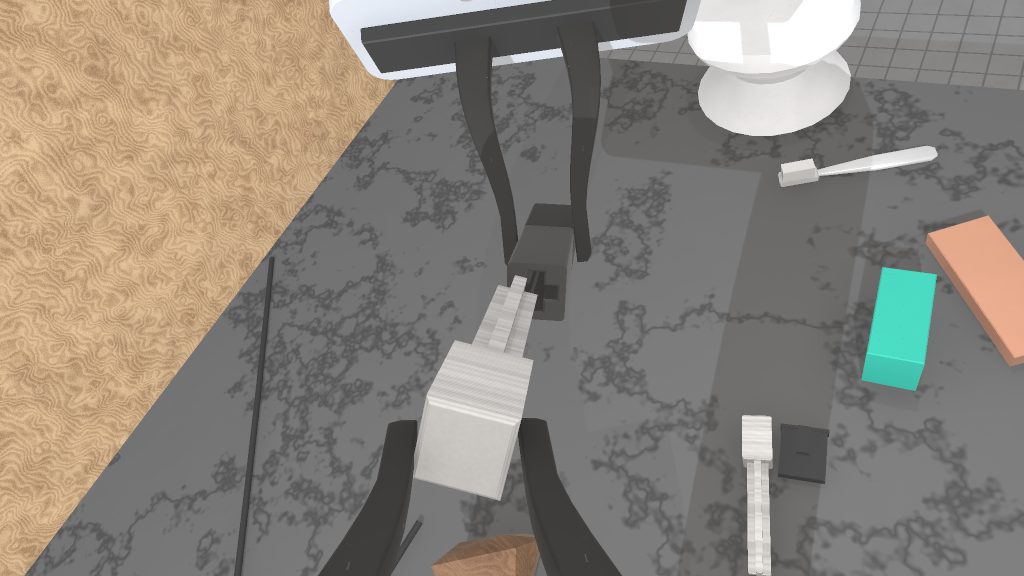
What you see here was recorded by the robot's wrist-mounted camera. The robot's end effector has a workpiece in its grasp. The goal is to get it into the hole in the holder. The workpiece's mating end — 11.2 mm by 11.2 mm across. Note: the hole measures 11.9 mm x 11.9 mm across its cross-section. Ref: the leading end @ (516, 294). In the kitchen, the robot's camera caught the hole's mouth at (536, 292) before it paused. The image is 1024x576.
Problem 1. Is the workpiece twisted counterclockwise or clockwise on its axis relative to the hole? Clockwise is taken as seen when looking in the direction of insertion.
clockwise
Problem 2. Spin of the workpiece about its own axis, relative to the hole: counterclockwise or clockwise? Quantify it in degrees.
11° clockwise
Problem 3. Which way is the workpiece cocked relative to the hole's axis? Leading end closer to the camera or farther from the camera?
farther
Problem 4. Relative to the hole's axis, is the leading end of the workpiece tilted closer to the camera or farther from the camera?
farther
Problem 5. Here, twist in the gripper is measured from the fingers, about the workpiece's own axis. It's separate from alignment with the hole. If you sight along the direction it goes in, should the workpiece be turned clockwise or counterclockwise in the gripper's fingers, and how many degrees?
Counterclockwise, 12 degrees
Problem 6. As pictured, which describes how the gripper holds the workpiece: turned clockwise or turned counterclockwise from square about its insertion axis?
It's held turned clockwise from square.
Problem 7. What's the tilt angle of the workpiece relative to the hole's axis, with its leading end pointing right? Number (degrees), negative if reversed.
0
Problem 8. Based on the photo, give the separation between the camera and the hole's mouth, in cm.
19.6 cm
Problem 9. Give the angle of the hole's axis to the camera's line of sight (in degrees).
21
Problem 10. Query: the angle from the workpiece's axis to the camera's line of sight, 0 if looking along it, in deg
18
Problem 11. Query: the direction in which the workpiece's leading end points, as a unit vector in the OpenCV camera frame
[0.11, -0.29, 0.95]
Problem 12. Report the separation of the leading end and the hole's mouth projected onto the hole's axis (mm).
3
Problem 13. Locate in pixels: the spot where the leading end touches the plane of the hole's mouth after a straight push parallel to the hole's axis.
(518, 290)
